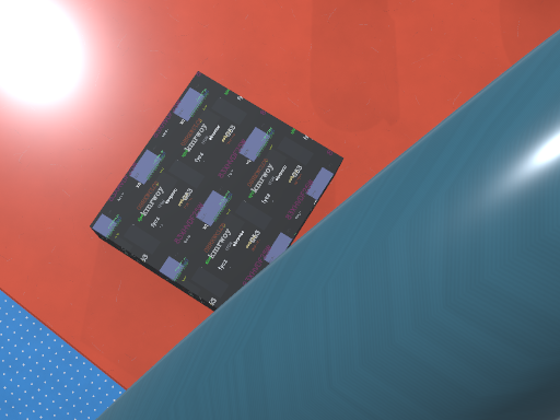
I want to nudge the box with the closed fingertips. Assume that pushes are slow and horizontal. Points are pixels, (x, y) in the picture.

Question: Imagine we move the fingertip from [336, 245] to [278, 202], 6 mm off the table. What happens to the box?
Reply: It slides, and turns counterclockwise by about 10° (seen from above).
